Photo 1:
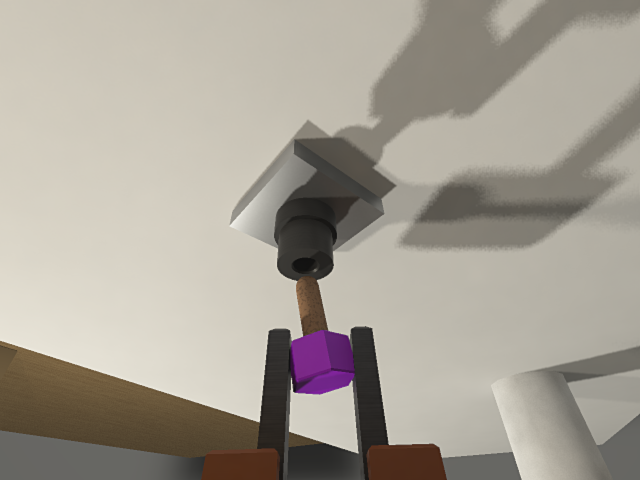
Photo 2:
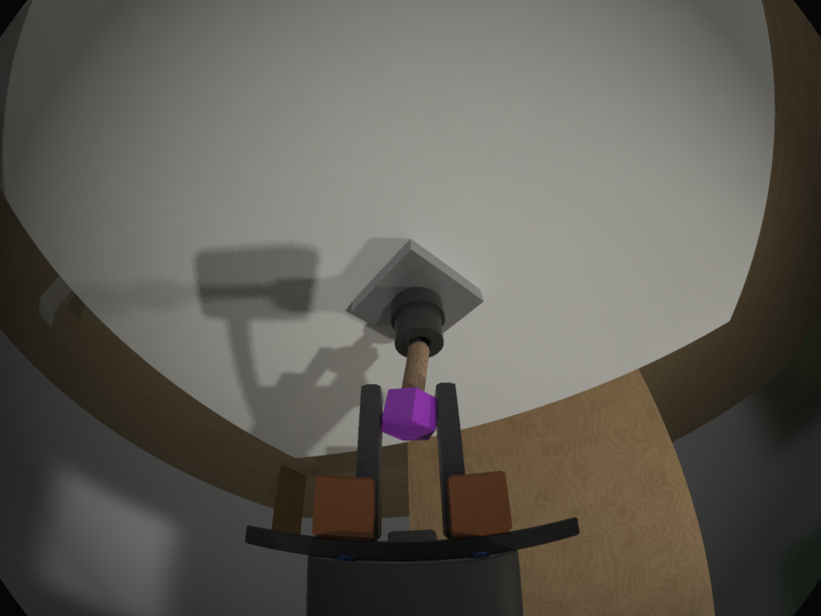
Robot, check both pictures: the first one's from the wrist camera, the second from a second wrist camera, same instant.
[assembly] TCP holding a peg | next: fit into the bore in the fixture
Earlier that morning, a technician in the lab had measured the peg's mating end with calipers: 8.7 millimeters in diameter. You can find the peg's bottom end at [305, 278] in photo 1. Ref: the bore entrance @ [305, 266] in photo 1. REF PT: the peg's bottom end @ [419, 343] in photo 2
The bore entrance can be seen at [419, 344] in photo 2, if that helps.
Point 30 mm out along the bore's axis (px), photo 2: [422, 405]
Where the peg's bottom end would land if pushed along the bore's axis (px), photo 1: [305, 272]
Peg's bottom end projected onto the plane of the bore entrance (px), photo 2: [419, 338]
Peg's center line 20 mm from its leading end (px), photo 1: [314, 325]

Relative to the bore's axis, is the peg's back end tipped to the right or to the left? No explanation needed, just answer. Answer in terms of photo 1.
Right

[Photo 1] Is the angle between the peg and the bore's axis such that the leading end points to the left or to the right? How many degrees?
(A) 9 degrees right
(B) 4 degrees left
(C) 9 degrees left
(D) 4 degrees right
C

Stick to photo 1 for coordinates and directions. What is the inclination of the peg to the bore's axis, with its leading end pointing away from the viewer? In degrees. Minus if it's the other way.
2

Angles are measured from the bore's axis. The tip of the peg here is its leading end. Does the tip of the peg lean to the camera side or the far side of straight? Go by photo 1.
It leans to the far side, by 2°.
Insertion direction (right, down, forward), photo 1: [-0.03, -0.77, 0.63]

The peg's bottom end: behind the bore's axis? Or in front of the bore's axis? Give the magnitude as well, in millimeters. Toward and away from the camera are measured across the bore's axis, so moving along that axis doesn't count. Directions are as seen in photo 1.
Behind, 3.9 mm

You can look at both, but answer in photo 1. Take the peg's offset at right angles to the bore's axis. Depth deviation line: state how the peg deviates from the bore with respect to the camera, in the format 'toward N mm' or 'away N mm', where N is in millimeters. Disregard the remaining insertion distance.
away 3.9 mm
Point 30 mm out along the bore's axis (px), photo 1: [304, 342]
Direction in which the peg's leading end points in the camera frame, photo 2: [0.13, -0.70, 0.70]
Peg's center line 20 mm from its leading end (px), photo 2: [413, 384]
